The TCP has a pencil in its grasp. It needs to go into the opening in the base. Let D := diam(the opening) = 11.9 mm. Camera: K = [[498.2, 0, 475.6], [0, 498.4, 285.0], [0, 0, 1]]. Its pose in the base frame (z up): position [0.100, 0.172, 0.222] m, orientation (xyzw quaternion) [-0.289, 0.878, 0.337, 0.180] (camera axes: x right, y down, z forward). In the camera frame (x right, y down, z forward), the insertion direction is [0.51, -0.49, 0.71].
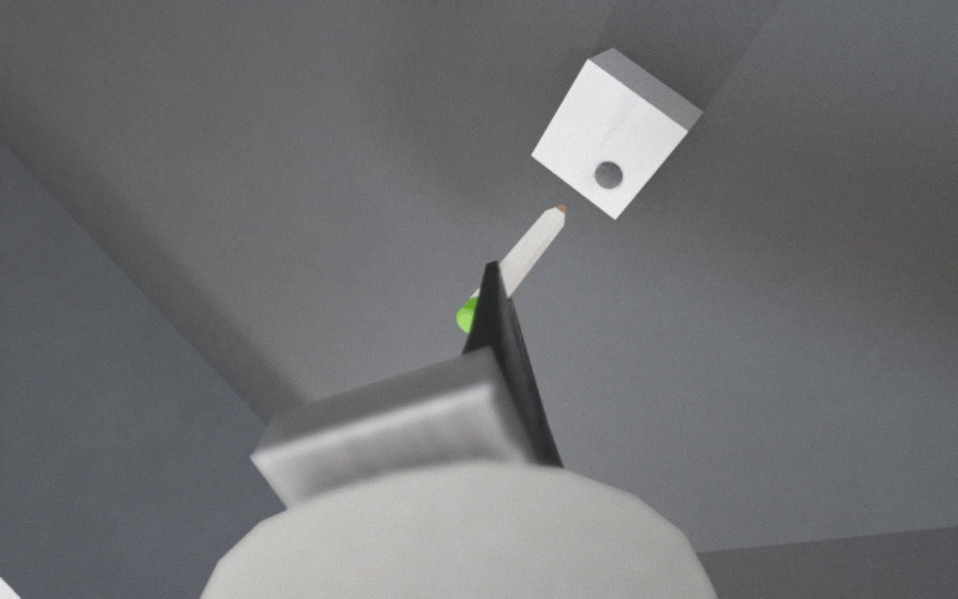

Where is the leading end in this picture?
(565, 204)
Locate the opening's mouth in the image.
(607, 176)
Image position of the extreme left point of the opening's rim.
(593, 173)
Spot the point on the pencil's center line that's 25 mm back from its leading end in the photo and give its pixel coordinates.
(544, 230)
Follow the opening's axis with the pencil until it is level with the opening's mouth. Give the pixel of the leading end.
(576, 194)
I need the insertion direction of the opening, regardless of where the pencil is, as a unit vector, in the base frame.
[0.00, 0.00, -1.00]
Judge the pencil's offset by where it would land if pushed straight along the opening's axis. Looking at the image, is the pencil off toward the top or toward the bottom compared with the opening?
It's off toward the bottom of the image.
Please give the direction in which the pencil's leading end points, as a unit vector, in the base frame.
[0.06, 0.02, -1.00]
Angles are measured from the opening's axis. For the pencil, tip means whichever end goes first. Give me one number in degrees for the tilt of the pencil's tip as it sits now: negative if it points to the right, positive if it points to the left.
+4°
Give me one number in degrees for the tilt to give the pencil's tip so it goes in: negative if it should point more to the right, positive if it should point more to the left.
-4°
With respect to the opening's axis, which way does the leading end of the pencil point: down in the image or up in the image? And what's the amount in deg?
0 degrees
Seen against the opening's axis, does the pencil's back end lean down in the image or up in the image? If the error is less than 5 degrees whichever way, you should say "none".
none
